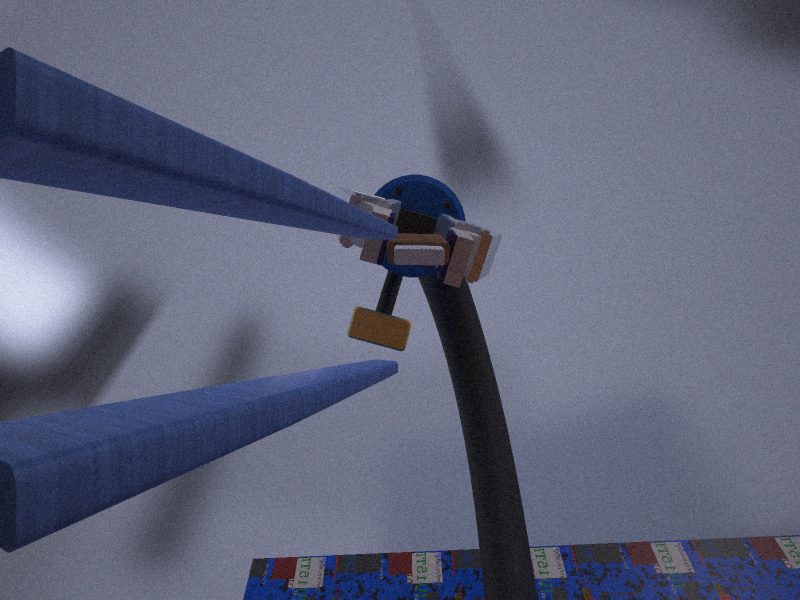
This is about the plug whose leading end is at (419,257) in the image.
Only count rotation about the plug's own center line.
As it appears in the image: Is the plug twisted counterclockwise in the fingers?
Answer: yes
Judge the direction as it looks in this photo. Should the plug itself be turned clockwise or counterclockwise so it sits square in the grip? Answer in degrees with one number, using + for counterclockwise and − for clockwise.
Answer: -15
